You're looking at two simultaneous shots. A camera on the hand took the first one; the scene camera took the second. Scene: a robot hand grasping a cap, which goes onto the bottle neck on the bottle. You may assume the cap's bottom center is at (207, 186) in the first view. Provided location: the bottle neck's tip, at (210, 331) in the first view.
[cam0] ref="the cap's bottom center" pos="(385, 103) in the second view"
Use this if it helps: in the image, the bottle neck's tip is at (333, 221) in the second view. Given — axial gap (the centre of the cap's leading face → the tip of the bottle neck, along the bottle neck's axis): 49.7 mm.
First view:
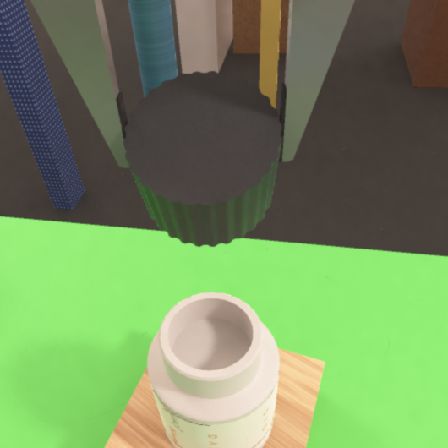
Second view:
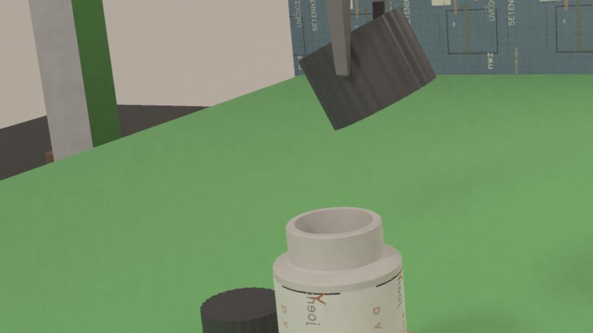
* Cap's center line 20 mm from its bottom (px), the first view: (204, 154)
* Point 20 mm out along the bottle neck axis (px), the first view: (207, 299)
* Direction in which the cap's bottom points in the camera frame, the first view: [0.09, 0.35, 0.93]
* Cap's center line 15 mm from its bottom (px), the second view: (367, 69)
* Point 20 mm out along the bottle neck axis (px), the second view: (329, 174)
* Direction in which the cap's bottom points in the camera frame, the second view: [0.47, 0.88, 0.08]
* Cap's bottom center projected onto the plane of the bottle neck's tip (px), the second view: (393, 223)
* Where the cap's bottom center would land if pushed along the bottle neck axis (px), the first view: (214, 280)
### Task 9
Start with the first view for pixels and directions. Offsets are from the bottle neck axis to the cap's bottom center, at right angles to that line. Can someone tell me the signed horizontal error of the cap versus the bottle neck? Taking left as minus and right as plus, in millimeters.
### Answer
+3.5 mm
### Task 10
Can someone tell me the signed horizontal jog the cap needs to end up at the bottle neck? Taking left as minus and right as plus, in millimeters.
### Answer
-3.5 mm
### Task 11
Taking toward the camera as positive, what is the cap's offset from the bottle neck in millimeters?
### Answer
-25.7 mm
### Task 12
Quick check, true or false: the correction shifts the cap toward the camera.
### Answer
True
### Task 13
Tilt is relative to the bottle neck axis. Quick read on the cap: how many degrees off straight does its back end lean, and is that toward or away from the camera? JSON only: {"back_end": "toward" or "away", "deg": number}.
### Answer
{"back_end": "toward", "deg": 24}
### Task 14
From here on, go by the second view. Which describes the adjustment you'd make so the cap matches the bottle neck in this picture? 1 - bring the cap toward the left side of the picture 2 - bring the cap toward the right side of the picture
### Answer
1
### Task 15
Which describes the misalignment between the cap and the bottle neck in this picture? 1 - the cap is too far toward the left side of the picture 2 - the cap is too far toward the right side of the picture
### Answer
2
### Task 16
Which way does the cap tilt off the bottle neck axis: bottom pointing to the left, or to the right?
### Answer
Right
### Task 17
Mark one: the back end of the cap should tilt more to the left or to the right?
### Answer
right
